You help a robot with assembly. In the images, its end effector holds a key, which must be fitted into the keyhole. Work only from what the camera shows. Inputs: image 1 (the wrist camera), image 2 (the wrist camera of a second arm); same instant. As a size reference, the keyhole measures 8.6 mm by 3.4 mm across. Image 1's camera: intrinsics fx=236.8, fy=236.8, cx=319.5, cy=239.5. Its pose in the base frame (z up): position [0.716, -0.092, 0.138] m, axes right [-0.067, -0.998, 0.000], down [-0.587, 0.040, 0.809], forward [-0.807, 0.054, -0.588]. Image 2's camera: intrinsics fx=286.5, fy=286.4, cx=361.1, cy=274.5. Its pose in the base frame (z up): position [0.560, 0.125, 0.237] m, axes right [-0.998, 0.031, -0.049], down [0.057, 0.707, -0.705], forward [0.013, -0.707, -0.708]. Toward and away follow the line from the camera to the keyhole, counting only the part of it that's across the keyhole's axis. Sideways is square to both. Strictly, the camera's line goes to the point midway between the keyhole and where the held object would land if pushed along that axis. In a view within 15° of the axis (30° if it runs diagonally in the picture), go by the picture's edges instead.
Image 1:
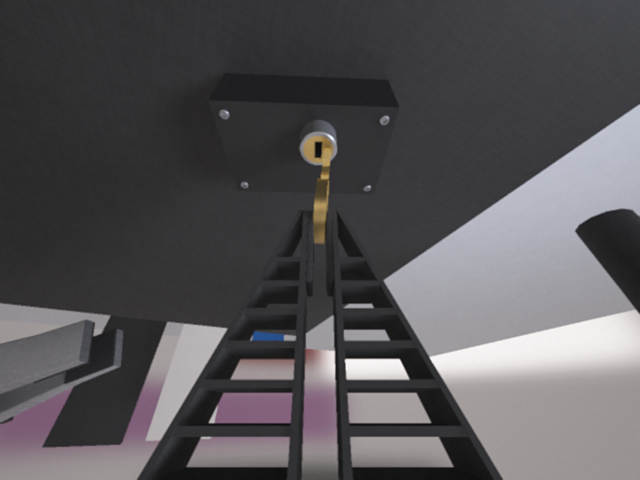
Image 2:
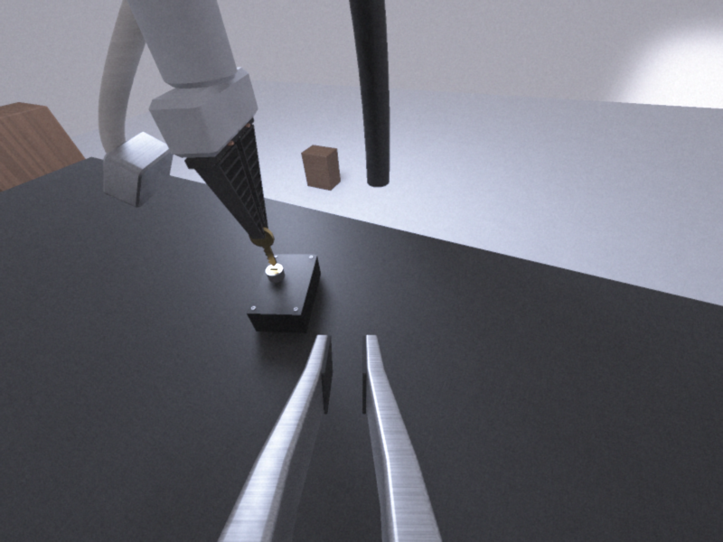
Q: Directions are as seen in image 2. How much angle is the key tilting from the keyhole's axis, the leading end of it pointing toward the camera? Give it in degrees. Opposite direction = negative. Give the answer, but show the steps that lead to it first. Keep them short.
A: If it were straight, the key would be seen about 50° from end-on
It's seen about 46° from end-on
Its tail end leans 50 - 46 = 4° toward the camera, so its leading end points away from the camera
=> -4
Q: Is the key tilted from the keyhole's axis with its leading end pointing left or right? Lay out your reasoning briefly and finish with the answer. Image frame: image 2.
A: Leading end at (273, 265)
30 mm back along its center line: (264, 243)
If it were straight, that would be at (265, 242)
The difference has a component of 1.3 px left
At about 1.1 px/mm, that's 1.3 / 1.1 = 1.2 mm
Its tail end leans asin(1.2 / 30) = 2° that way, so its leading end points right
=> Right
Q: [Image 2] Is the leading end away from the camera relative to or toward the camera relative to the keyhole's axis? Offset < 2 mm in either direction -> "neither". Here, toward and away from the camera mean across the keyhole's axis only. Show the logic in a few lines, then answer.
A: Image 2: leading end at (273, 265), keyhole at (274, 269)
Image 1: leading end at (327, 150), keyhole at (318, 150)
Let g be the gap along the axis, d the offset away from image 2's camera, and s the offset to the right in image 2
s ≈ 1.1 mm
In image 2 it looks 4.0 mm out along the axis: 0.76 g + 0.65 d = 4.0
In image 1 it looks 4.3 mm across the axis (right is positive): 0.88 d + 0.47 s = 4.3
Solving: g = 1.6 mm, d = 4.3 mm
=> Away
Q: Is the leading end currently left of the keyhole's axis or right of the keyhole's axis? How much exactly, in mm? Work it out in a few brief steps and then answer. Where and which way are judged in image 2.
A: Leading end at (273, 265), keyhole at (274, 269)
Gap along the axis ≈ 1.7 mm
Pushed straight in, it lands at (274, 266)
Its miss has a component of 1.1 px right
Scale that way ≈ 1.02 px/mm
Offset = 1.1 / 1.02 = 1.1 mm
=> Right, 1.1 mm
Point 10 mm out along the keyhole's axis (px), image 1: (318, 163)
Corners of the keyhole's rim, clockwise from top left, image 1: (314, 141), (322, 141), (321, 158), (314, 158)
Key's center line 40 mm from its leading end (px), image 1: (321, 215)
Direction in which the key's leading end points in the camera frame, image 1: [0.08, -0.80, 0.59]
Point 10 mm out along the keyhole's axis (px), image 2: (271, 262)
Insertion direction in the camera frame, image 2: [0.05, 0.70, 0.71]
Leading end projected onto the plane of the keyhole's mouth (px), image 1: (327, 148)
